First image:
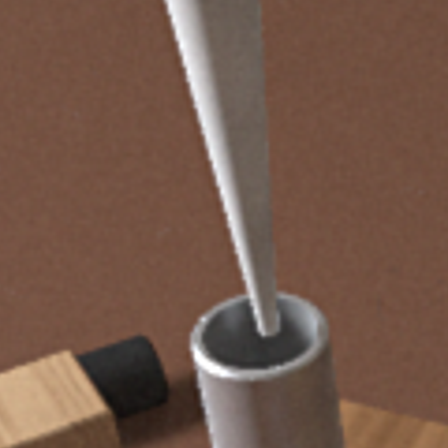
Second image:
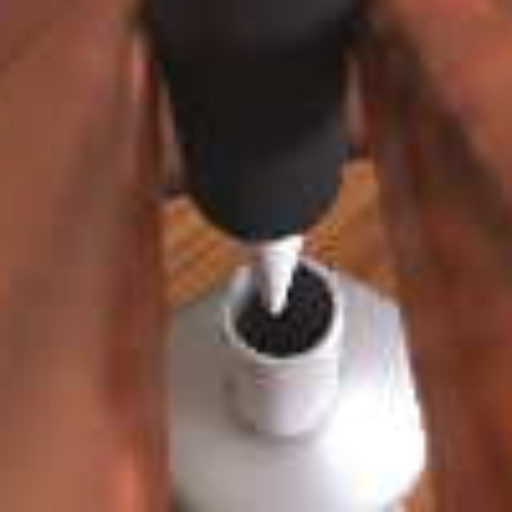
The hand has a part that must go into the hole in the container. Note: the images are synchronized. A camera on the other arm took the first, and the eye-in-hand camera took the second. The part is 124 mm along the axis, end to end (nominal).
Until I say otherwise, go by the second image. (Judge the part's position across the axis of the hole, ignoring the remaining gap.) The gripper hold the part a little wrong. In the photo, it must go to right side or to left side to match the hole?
Right side
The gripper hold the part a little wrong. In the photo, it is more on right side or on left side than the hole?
Left side
